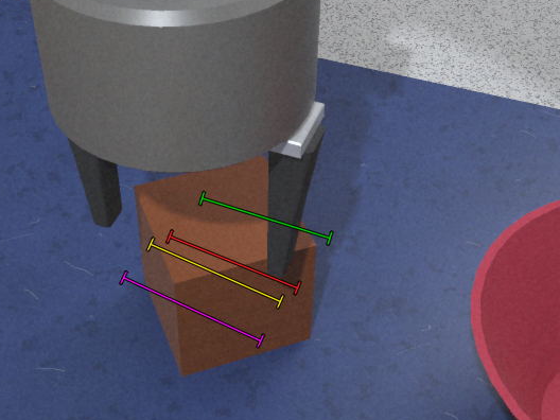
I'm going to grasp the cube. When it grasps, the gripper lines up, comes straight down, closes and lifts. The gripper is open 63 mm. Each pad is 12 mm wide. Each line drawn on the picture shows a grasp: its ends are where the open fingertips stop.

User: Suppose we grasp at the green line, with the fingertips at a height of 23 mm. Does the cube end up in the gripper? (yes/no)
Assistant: no
